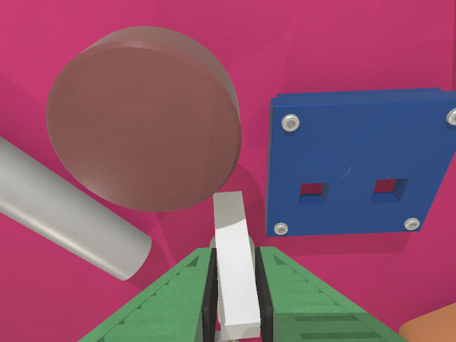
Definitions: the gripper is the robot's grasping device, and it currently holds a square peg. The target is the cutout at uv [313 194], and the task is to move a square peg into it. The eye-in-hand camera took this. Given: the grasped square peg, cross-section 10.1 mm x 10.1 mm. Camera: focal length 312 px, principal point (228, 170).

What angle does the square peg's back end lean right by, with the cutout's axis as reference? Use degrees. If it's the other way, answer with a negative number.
+1
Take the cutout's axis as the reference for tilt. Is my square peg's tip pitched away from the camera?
No.
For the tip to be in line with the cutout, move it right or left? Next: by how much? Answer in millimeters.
31 mm right
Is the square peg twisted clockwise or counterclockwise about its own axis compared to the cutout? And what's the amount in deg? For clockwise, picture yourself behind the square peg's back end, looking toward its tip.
0°
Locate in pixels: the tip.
(227, 201)
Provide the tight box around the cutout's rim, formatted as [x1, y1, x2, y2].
[298, 182, 330, 205]
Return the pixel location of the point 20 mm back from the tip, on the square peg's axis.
(232, 249)
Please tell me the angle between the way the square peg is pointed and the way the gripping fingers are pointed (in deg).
35
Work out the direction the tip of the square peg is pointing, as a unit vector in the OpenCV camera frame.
[-0.08, -0.68, 0.73]
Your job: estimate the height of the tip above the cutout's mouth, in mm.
3
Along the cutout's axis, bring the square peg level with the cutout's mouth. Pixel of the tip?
(227, 196)
